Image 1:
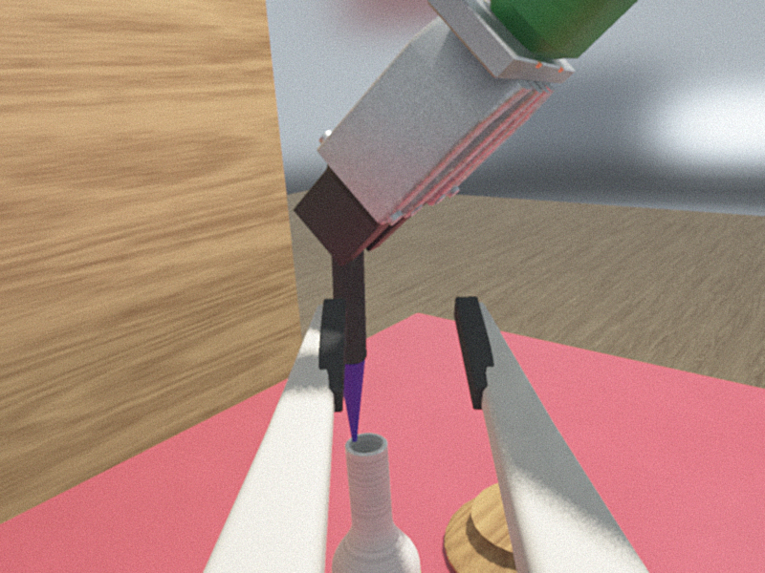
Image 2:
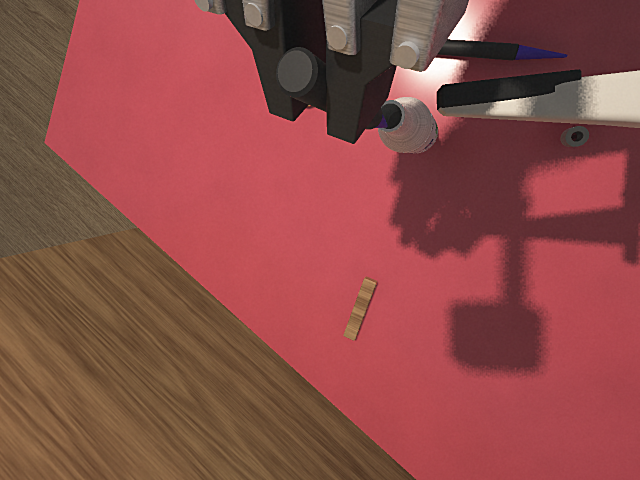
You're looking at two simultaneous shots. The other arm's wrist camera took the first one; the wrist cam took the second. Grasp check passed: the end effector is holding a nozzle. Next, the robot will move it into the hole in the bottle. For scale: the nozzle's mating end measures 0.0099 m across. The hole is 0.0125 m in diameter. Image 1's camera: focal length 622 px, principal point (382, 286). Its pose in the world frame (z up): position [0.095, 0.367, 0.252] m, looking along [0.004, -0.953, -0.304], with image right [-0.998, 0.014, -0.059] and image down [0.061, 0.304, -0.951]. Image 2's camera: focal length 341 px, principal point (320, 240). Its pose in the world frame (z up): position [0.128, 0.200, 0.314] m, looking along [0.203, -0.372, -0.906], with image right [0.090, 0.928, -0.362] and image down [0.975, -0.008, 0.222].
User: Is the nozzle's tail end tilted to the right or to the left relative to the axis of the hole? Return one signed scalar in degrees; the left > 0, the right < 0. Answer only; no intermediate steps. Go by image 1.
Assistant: -2.4
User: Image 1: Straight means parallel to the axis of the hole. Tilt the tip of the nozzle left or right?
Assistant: Right
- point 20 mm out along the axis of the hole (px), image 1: (362, 394)
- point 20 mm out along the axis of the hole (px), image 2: (381, 111)
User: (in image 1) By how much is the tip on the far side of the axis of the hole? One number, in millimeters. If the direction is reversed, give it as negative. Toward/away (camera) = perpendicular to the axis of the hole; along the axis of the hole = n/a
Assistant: 2
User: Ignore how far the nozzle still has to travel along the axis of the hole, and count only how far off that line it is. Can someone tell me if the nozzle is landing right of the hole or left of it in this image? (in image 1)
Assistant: It's landing left of it.
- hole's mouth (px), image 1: (366, 443)
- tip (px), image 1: (354, 440)
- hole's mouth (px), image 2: (389, 116)
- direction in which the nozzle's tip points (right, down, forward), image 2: [0.38, -0.18, 0.91]
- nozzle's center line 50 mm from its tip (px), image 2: (358, 109)
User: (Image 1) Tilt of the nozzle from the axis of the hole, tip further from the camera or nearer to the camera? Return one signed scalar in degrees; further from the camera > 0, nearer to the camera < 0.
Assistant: -0.8
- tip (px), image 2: (385, 125)
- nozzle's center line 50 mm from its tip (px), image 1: (349, 312)
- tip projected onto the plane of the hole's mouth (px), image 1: (354, 441)
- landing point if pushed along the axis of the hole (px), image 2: (385, 125)
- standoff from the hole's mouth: 0 mm
